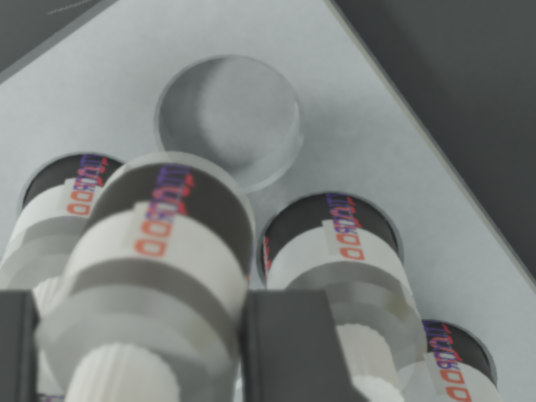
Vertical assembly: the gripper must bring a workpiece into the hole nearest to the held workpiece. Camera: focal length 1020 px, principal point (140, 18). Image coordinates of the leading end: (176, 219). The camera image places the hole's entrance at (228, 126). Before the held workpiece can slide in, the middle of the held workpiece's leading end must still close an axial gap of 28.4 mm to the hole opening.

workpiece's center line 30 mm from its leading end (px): (140, 343)
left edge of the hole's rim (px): (158, 124)
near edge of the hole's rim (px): (230, 58)
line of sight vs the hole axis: 21.9°
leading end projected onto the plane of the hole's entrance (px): (182, 139)
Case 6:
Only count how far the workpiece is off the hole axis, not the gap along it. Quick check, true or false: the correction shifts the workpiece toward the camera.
True
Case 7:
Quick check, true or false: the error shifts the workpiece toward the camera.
False
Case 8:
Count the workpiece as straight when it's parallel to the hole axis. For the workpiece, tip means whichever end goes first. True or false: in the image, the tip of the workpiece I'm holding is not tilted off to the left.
True
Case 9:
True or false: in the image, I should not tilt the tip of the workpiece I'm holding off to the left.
False
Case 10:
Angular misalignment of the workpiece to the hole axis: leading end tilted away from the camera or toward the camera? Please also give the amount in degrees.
toward, 0.2°
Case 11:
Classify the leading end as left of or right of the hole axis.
left
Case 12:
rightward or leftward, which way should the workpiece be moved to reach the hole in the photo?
rightward
